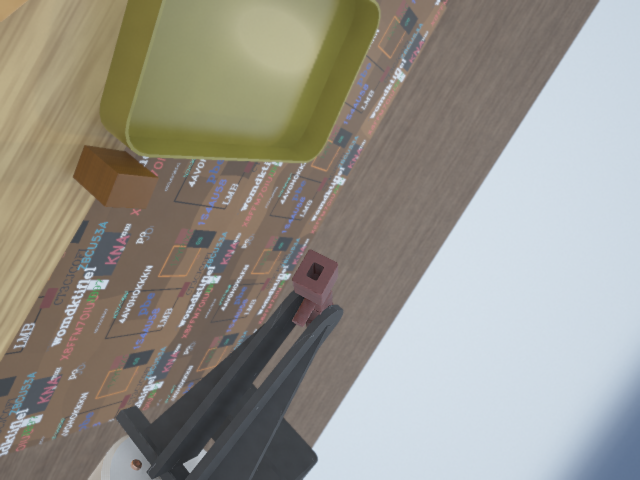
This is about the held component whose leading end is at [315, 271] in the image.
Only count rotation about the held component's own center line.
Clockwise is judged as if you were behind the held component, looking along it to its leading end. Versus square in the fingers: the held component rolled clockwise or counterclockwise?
clockwise
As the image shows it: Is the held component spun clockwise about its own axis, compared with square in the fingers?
no
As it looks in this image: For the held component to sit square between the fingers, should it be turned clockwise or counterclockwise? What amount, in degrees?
17° clockwise
